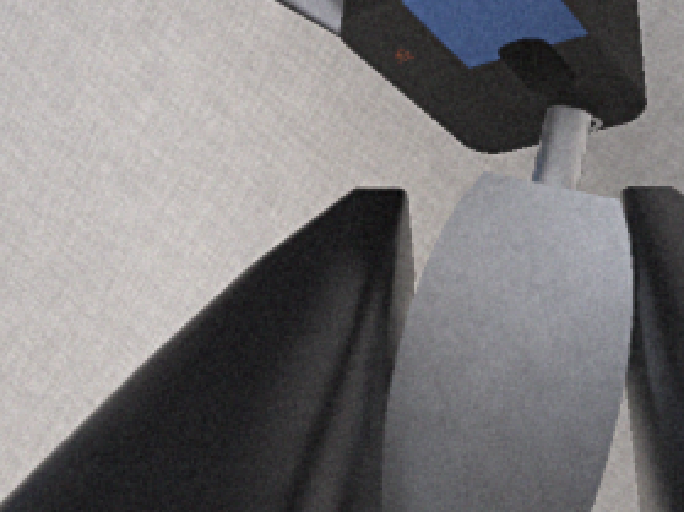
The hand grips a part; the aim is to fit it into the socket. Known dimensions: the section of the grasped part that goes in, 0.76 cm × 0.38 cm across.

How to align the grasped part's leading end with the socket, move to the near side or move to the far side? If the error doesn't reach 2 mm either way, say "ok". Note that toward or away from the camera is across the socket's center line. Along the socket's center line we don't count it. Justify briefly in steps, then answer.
Tip at [568, 123], socket at [538, 66]
Gap along the axis ≈ 2.2 mm
Pushed straight in, it lands at [567, 101]
Its miss has a component of 36.0 px to the far side
Scale that way ≈ 6.27 px/mm
Offset = 36.0 / 6.27 = 5.7 mm
=> near side
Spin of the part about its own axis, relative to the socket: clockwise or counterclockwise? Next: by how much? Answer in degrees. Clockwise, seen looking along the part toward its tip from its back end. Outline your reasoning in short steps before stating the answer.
Across its tip, its midline runs from [546, 119] to [590, 128]
Matched to the socket, that would run from [549, 123] to [588, 123]
So it's rolled about 28° clockwise
=> 28 degrees clockwise
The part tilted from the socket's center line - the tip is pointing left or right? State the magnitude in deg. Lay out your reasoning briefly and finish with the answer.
Tip at [568, 123]
20 mm back along its center line: [516, 364]
If it were straight, that would be at [575, 363]
The difference has a component of 59.2 px left
At about 13.48 px/mm, that's 59.2 / 13.48 = 4.4 mm
Its back end leans asin(4.4 / 20) = 13° that way, so its tip points right
=> 13 degrees right
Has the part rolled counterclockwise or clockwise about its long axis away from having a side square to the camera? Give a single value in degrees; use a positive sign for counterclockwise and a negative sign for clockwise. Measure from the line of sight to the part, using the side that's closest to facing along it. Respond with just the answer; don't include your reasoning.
3
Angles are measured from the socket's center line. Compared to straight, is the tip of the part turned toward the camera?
Yes
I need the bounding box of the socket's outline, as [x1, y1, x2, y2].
[498, 37, 577, 92]
